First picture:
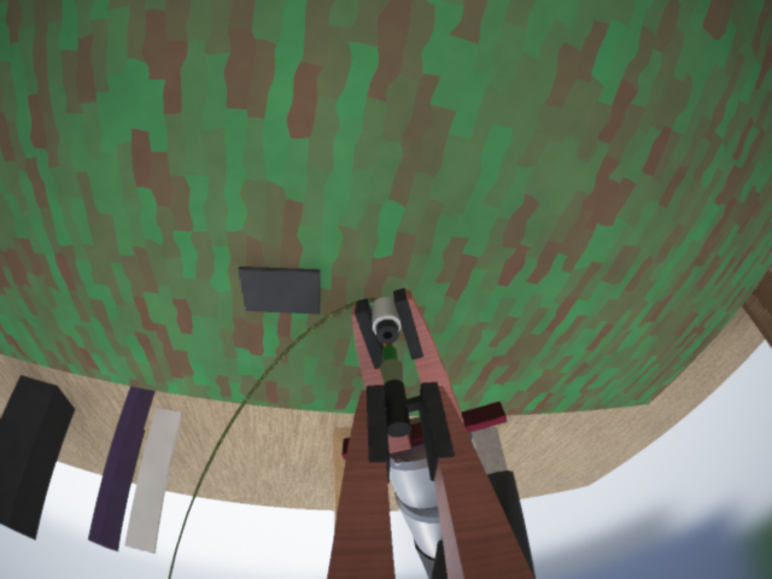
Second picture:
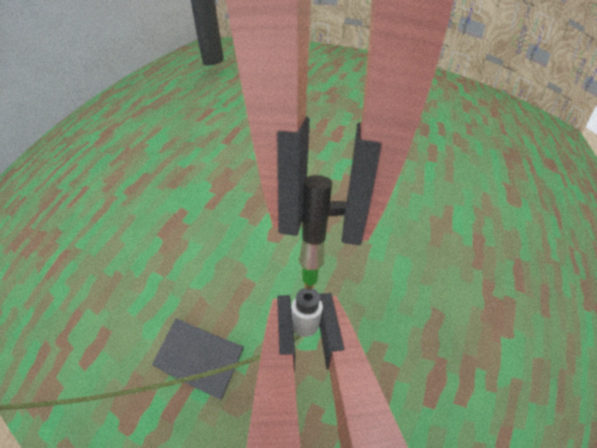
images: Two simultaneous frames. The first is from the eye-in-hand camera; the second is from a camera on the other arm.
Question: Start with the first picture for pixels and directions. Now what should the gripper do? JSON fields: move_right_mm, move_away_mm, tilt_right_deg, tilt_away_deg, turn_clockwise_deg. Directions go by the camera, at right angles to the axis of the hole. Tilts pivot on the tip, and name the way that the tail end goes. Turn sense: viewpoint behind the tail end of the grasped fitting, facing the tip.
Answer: {"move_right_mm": 0.0, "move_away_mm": 0.0, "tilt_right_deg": 0, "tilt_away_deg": 0, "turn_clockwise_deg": 0}
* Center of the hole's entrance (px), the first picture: (387, 335)
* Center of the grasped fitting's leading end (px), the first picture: (388, 345)
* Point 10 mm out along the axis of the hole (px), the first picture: (389, 348)
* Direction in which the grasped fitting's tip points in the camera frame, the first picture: [-0.03, -0.51, 0.86]
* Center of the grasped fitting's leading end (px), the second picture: (309, 286)
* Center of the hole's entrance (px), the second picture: (308, 296)
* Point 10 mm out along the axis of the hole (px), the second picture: (309, 281)
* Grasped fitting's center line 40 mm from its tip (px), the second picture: (316, 204)
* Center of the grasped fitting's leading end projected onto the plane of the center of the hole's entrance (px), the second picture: (308, 296)
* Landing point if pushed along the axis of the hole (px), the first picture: (387, 335)
